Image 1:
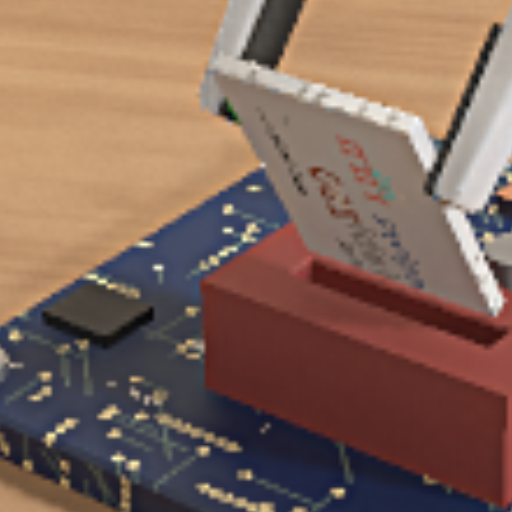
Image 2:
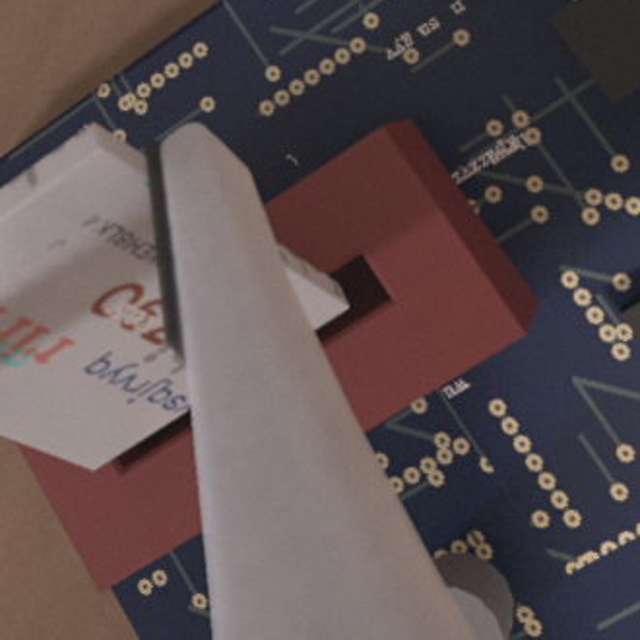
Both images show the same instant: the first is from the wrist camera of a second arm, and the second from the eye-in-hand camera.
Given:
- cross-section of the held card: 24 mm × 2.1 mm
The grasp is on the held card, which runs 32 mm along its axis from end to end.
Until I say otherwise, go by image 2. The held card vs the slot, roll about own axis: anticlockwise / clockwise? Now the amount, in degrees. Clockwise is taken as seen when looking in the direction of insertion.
0 deg
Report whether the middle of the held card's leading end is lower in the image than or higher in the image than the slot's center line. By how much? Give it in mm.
Lower, 0.5 mm
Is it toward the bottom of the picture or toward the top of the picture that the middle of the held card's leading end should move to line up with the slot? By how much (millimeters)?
Up, 0.5 mm
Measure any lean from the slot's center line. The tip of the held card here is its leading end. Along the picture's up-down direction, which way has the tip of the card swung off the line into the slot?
Downward
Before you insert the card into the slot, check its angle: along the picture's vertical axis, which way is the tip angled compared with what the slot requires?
Down
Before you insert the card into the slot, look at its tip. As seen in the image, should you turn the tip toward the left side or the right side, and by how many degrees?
The left side, 16 degrees
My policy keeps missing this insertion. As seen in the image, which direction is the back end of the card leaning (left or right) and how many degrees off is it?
Left, 16 degrees
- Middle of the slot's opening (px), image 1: [397, 300]
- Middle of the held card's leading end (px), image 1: [405, 276]
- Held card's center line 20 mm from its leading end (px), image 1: [348, 165]
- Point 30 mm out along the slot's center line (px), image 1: [398, 44]
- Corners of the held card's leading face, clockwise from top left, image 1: [319, 236], [504, 302], [494, 318], [309, 251]
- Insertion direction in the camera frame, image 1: [-0.01, 0.86, 0.50]
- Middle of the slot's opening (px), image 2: [238, 364]
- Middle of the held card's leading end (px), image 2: [214, 379]
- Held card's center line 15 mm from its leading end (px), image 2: [102, 322]
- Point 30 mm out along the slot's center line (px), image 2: [103, 468]
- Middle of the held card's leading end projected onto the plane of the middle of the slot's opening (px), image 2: [226, 370]
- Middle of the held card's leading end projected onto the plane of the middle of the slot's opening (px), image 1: [404, 304]
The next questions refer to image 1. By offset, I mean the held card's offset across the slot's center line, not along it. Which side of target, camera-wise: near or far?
Near.
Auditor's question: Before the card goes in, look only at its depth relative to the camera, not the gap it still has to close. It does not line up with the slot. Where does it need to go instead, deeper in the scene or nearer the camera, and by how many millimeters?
Deeper in the scene, 0.7 mm
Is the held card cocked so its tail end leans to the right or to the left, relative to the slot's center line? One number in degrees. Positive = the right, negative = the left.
-16
